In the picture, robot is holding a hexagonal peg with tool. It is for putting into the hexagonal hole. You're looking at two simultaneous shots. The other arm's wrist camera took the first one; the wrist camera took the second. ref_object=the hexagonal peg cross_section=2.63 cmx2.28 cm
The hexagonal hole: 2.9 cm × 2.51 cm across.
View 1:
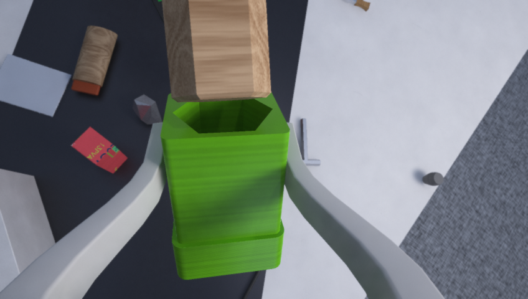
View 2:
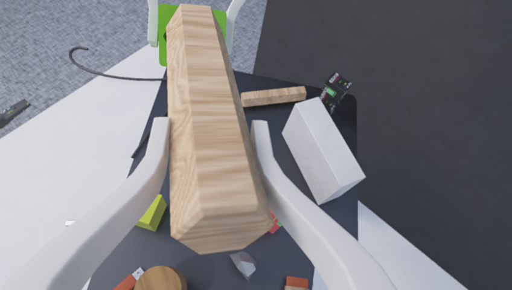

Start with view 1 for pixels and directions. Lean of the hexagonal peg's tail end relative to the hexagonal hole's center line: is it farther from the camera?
yes
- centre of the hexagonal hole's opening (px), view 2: [192, 38]
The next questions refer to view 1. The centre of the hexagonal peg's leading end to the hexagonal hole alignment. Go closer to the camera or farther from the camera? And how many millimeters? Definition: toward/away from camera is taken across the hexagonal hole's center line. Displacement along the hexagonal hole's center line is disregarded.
farther, 5 mm
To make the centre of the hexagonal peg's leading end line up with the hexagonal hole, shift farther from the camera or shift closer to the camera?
farther
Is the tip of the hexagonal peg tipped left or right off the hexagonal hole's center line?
right
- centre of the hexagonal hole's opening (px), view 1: [224, 110]
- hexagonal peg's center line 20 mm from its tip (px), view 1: [217, 21]
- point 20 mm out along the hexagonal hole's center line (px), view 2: [195, 40]
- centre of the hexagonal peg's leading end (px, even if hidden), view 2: [194, 27]
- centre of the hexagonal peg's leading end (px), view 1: [223, 99]
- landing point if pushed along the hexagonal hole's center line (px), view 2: [193, 27]
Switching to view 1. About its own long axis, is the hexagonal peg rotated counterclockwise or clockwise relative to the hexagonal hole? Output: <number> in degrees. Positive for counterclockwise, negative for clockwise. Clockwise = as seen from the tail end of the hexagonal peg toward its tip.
1
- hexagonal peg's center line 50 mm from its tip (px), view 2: [204, 91]
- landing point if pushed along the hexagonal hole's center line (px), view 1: [223, 119]
